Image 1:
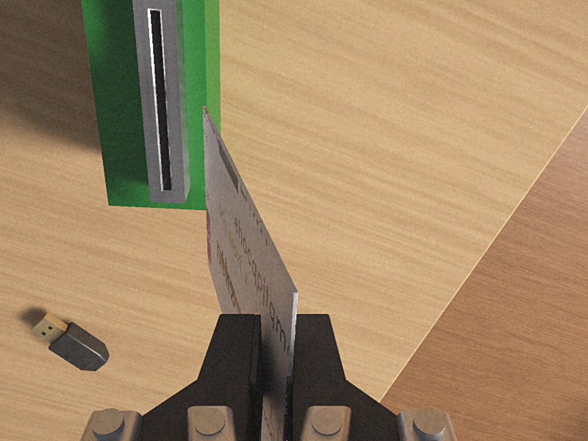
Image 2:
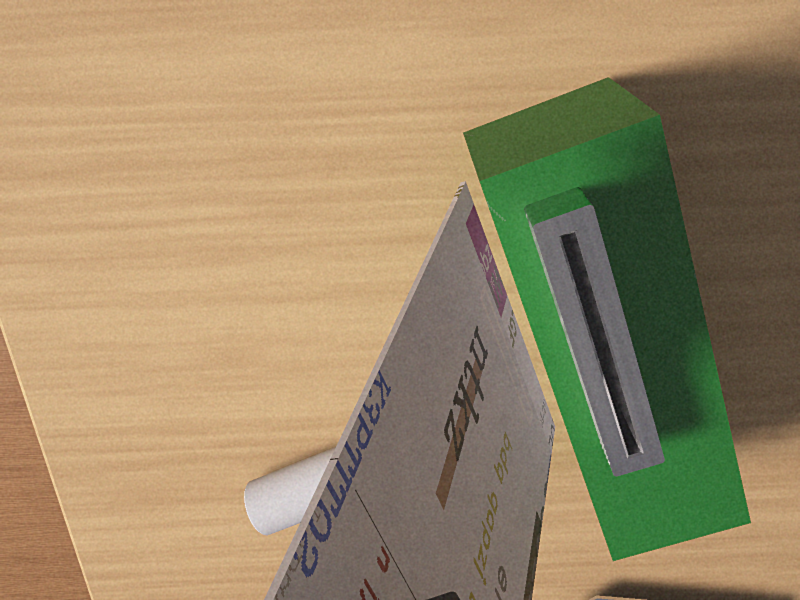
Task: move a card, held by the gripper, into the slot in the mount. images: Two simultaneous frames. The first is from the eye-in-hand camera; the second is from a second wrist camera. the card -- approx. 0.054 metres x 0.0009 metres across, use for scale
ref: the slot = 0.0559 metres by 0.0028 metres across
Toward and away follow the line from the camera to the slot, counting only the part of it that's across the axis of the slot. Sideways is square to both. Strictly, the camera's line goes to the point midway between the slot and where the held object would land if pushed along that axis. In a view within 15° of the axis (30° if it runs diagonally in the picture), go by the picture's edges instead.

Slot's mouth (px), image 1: (161, 108)
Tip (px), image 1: (206, 191)
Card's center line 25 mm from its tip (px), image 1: (222, 234)
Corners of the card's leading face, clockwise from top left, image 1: (202, 110), (205, 110), (210, 260), (207, 260)
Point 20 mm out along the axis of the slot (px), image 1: (145, 133)
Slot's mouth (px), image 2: (604, 354)
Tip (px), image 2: (512, 314)
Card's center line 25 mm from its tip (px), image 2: (489, 404)
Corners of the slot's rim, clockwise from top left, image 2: (561, 237), (575, 232), (641, 453), (629, 456)
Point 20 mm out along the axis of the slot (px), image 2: (633, 412)
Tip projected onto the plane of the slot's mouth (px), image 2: (504, 288)
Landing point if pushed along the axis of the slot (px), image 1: (211, 176)
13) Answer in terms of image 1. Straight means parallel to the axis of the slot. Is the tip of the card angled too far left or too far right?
Too far left
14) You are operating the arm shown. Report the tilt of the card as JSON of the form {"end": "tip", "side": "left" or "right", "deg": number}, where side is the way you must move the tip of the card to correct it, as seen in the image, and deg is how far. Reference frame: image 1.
{"end": "tip", "side": "right", "deg": 16}
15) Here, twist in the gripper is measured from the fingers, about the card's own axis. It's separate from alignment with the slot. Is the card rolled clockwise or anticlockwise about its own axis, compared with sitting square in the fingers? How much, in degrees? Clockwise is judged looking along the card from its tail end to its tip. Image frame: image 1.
3 degrees clockwise
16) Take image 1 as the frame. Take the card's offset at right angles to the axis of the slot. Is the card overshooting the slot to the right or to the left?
right
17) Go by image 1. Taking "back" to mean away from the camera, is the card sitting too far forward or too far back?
too far back
